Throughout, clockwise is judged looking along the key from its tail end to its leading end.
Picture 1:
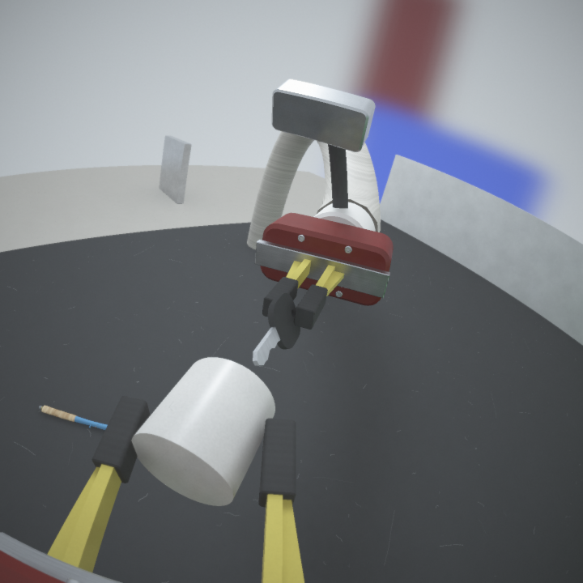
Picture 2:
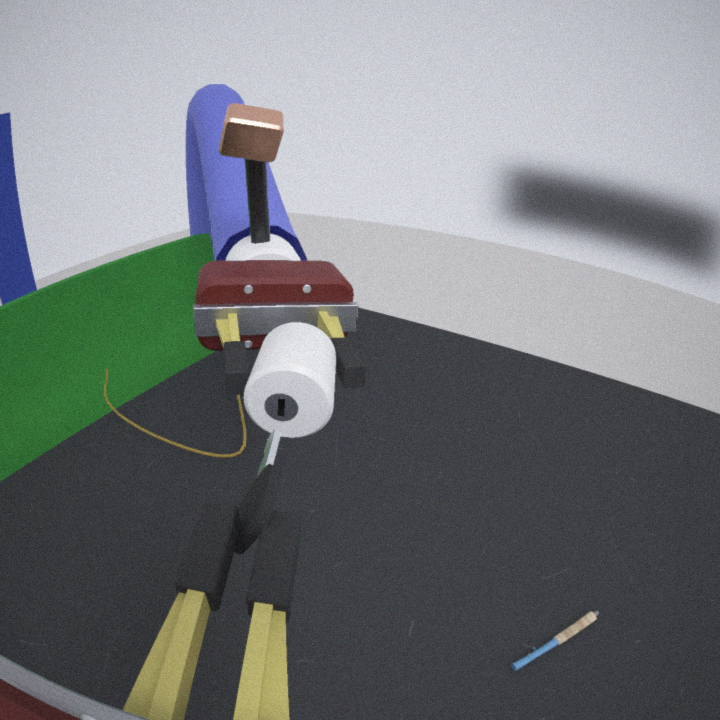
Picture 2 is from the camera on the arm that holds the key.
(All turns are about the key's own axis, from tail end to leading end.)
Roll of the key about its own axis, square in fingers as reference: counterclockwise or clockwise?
Clockwise
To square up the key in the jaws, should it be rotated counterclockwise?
Yes
